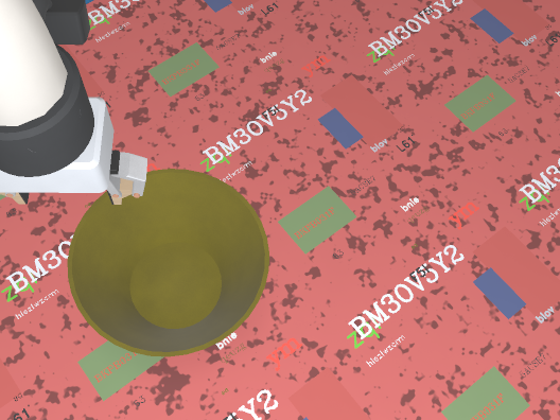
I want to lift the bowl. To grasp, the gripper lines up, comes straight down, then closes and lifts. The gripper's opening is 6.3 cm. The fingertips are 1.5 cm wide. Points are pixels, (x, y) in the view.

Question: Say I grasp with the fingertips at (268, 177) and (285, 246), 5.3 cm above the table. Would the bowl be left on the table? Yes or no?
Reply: Yes
